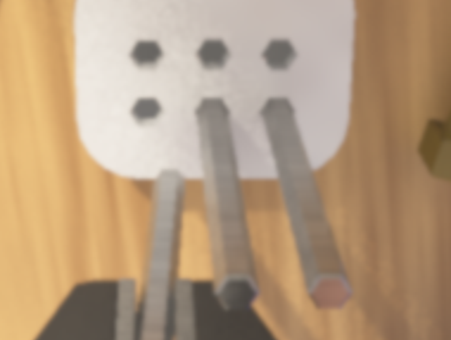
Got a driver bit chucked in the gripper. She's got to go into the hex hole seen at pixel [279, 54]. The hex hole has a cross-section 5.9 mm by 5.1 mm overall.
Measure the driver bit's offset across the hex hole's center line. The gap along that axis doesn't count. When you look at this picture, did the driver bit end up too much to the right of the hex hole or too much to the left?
left
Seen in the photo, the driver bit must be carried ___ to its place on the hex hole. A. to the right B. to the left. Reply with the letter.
A
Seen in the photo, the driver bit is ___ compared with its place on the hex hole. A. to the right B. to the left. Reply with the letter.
B
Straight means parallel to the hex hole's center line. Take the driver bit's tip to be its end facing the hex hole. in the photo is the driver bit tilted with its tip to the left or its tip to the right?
right
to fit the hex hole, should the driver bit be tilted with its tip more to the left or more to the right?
left
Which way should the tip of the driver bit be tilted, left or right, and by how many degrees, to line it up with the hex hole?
Left, 3 degrees
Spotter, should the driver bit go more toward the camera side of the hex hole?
Yes
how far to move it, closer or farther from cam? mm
closer, 18.9 mm
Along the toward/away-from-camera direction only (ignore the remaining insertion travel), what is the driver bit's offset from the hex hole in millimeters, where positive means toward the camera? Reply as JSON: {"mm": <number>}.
{"mm": -18.9}
